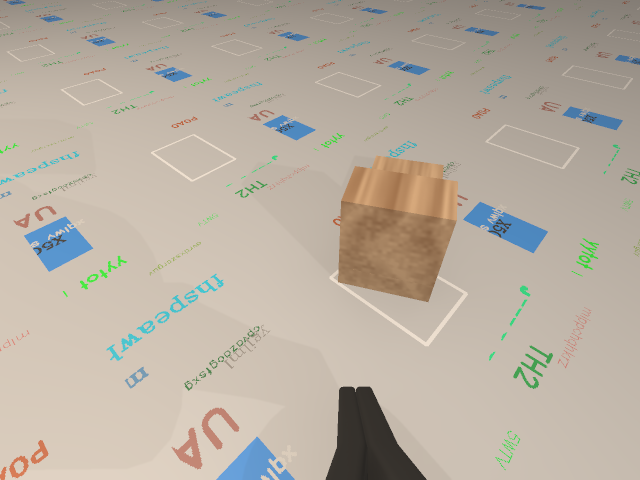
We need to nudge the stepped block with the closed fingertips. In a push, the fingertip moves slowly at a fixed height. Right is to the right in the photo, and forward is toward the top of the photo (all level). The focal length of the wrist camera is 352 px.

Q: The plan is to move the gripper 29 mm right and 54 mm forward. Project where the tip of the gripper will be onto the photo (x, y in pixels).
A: [415, 274]

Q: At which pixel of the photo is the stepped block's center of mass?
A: [396, 220]

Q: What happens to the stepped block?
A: It slides, and turns counterclockwise by about 10° (seen from above).
